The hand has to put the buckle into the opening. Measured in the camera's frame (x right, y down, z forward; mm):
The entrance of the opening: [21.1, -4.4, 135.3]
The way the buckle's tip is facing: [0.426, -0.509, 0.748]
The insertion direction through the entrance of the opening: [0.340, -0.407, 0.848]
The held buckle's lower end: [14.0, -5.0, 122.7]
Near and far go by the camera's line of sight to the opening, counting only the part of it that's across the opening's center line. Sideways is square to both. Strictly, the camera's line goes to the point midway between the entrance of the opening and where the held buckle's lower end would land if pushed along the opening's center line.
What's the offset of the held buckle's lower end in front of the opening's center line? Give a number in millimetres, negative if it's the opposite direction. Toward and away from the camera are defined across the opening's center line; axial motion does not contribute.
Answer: 4
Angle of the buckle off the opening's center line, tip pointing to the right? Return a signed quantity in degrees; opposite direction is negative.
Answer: 2
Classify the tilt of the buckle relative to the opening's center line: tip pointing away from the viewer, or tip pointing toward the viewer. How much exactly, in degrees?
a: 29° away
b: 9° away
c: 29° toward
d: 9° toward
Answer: d
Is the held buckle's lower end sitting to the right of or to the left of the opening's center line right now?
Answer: Left
